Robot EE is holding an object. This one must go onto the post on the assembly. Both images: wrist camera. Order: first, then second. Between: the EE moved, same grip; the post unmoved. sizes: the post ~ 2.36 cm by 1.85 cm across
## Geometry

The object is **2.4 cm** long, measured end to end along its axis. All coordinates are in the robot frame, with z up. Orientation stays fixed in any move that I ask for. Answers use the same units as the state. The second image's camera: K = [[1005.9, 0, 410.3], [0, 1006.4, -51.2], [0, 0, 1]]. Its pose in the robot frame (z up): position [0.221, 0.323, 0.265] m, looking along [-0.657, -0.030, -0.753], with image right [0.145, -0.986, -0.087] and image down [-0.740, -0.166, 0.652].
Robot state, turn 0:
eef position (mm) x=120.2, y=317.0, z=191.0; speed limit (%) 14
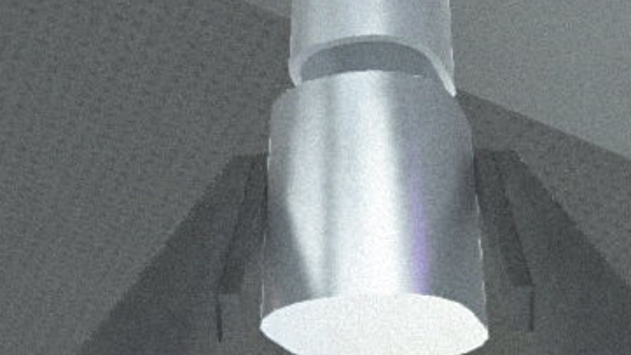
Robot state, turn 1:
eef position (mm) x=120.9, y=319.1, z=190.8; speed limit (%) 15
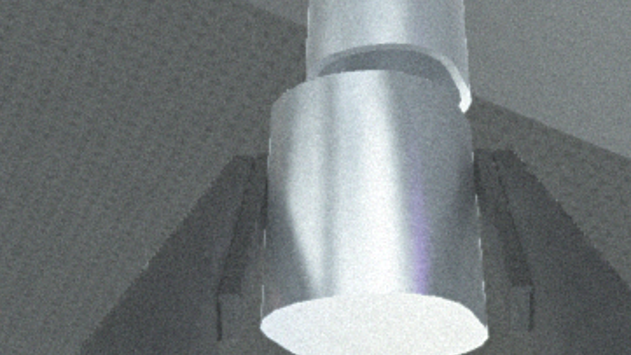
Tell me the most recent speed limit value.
15%

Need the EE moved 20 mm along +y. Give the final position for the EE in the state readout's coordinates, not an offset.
x=120.9, y=339.1, z=190.8
